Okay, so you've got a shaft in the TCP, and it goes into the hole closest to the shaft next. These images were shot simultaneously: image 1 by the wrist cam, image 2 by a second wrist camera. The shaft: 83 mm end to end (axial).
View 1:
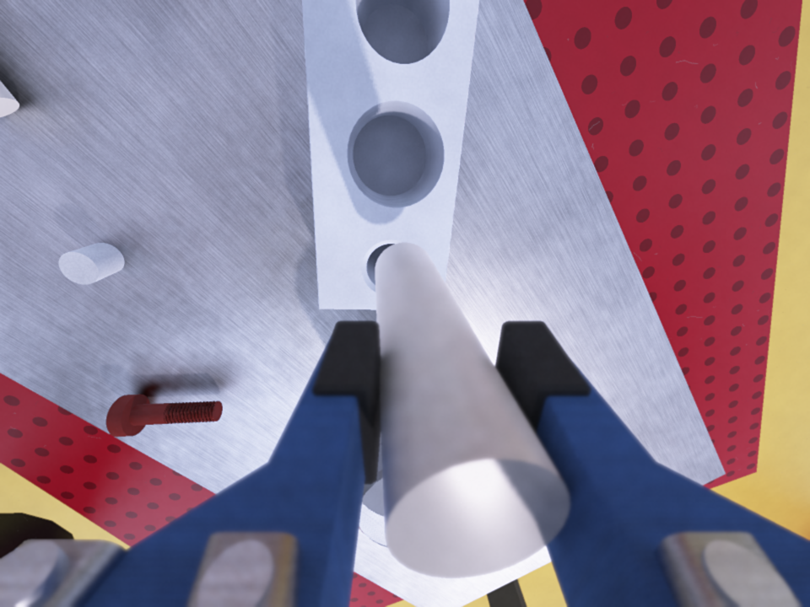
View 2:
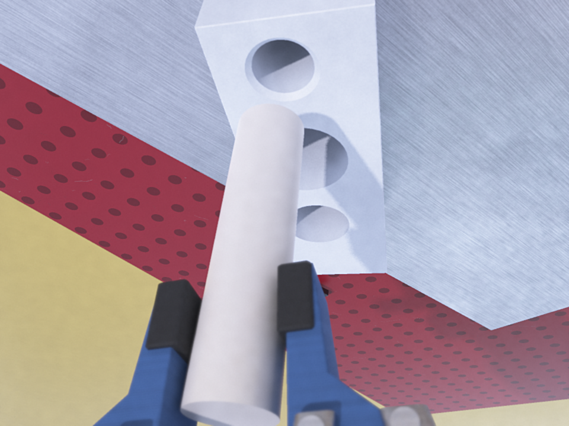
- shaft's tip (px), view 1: [404, 271]
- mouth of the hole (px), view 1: [391, 269]
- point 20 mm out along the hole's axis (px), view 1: [394, 287]
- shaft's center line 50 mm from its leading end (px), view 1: [427, 351]
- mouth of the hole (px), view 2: [282, 71]
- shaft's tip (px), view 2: [271, 129]
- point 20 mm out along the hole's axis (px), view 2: [276, 113]
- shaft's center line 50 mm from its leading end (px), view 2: [250, 272]
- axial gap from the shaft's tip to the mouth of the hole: 19.8 mm
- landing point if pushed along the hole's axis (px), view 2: [277, 87]
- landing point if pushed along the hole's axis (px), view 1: [399, 254]
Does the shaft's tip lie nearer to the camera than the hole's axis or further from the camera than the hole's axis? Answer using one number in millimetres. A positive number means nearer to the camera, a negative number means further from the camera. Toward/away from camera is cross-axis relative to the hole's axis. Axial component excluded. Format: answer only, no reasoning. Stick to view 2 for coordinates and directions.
-6.7
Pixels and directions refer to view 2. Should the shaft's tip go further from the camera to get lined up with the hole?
no
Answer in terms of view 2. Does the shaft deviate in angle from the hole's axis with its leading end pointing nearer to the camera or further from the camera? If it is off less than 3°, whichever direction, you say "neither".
neither
